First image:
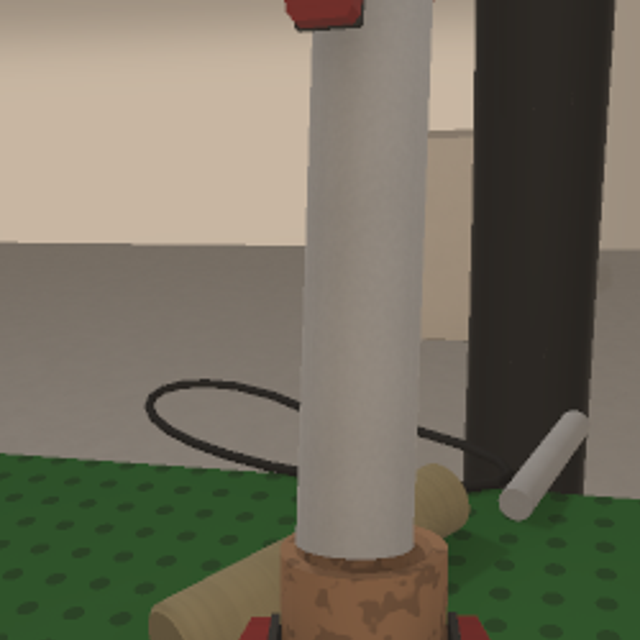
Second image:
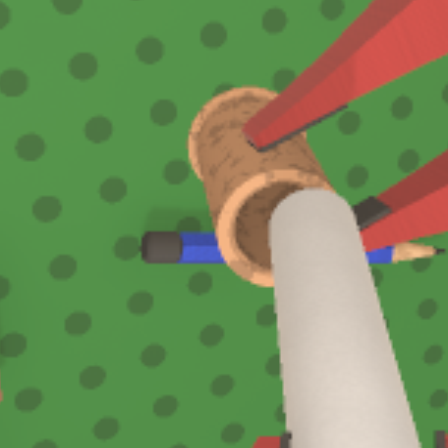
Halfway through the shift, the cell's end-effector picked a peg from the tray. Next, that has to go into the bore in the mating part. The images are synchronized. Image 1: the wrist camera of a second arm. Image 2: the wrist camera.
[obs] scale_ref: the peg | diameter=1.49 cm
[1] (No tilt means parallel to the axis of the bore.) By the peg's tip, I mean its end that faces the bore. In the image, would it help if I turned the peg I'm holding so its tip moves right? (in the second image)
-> No

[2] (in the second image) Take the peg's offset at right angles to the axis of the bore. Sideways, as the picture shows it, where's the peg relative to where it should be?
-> Too far right

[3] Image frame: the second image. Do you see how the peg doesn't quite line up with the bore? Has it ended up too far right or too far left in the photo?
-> It's ended up too far right.
